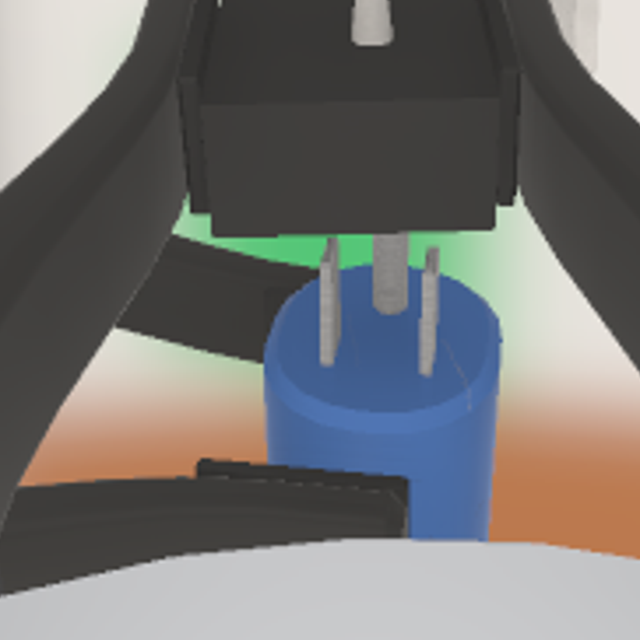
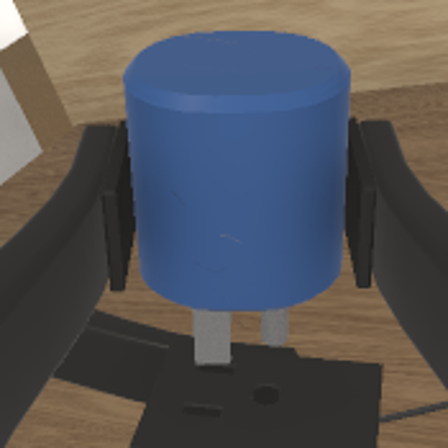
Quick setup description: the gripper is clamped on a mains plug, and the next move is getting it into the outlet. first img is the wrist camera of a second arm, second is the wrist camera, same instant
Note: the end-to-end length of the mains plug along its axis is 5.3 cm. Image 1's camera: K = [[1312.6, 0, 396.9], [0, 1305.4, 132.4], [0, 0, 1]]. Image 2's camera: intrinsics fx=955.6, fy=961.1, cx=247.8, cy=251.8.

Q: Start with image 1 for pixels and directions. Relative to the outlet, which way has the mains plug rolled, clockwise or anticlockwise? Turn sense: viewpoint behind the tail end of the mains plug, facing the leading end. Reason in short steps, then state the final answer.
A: Across its leading end, its midline runs from [330, 227] to [441, 236]
Matched to the outlet, that would run from [329, 232] to [441, 231]
So it's rolled about 10° anticlockwise
=> Anticlockwise
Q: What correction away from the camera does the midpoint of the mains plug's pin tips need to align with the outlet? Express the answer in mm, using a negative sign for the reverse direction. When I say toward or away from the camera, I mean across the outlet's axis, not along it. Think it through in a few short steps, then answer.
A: Image 1: leading end at [385, 231], outlet at [374, 164]
Image 2: leading end at [242, 340], outlet at [235, 390]
Let g be the gap along the axis, d the offset away from image 1's camera, and s the offset to the right in image 1
s ≈ 1.3 mm
In image 1 it looks 8.6 mm out along the axis: 0.86 g - 0.51 d = 8.6
In image 2 it looks 1.5 mm across the axis (right is positive): 0.98 d + 0.17 s = 1.5
Solving: g = 10.8 mm, d = 1.3 mm
=> -1.3
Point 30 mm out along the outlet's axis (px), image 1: [377, 357]
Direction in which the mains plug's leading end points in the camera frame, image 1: [0.01, -0.87, -0.49]
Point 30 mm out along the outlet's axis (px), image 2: [232, 252]
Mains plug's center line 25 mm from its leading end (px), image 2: [239, 221]
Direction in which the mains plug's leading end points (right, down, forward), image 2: [0.01, 0.85, 0.53]
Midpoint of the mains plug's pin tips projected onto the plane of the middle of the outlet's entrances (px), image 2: [243, 386]
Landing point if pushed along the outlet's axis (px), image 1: [384, 159]
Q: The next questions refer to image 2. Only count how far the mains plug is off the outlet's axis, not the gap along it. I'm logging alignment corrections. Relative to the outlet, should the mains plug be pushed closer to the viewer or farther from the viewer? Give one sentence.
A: It should be pushed closer to the viewer.
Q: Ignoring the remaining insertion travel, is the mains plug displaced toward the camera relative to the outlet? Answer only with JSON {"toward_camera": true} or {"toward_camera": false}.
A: {"toward_camera": false}
